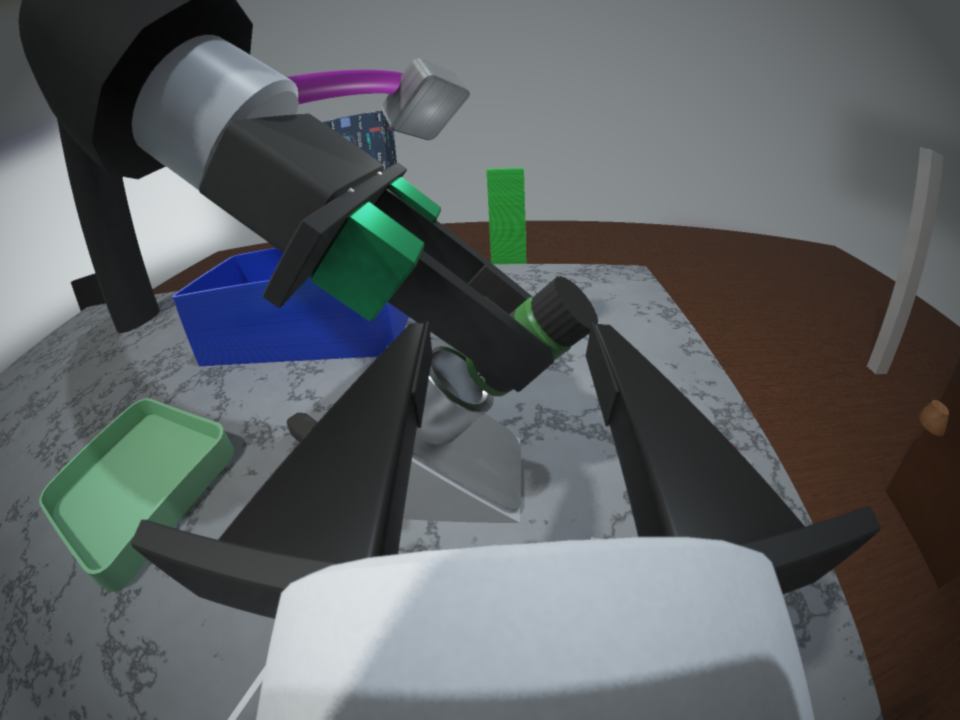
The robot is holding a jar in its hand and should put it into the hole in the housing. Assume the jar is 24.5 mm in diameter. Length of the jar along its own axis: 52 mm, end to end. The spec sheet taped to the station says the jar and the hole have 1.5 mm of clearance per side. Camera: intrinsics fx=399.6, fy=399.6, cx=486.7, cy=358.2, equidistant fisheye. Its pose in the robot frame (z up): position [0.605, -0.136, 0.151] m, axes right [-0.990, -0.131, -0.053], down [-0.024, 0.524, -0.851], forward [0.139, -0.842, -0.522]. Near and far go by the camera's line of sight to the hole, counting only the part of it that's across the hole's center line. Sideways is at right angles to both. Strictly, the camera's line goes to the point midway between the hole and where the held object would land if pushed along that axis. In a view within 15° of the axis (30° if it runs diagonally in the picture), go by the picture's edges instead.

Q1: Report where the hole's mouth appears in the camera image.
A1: (459, 374)

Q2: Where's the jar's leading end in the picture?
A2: (486, 373)

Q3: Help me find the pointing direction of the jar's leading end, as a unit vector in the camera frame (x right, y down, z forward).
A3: [-0.63, 0.51, 0.59]

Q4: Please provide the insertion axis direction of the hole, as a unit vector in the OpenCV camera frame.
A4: [-0.65, 0.63, 0.43]

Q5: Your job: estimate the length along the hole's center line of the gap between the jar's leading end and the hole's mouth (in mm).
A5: 4.8

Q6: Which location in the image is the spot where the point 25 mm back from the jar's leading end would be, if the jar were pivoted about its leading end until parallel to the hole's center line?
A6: (527, 334)

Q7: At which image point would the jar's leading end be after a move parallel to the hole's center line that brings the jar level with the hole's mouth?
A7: (478, 379)

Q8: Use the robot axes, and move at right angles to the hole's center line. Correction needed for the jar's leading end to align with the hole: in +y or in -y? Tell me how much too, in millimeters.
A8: 6.1 mm +y

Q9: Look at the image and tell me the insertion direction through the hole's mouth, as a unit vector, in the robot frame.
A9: [0.69, 0.05, -0.72]

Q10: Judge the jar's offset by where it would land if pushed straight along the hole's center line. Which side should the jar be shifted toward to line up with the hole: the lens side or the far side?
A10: the lens side

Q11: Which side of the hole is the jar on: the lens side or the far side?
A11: the far side

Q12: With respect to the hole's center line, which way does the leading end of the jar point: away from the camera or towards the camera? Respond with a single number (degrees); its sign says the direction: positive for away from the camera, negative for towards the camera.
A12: 11

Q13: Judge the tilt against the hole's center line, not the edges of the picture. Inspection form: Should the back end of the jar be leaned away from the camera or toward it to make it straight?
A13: The back end should be leaned 11° away from the camera.

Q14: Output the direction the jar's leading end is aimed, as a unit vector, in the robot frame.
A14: [0.69, -0.15, -0.71]

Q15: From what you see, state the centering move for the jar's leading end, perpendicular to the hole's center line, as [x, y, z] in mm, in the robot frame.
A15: [6.7, 6.1, 6.8]

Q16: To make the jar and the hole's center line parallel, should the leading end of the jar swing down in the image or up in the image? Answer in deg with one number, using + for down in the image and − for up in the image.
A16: 4

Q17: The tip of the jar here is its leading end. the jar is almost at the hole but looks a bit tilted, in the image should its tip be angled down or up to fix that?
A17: its tip should be angled down.

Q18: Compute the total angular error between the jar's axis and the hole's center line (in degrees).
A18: 12
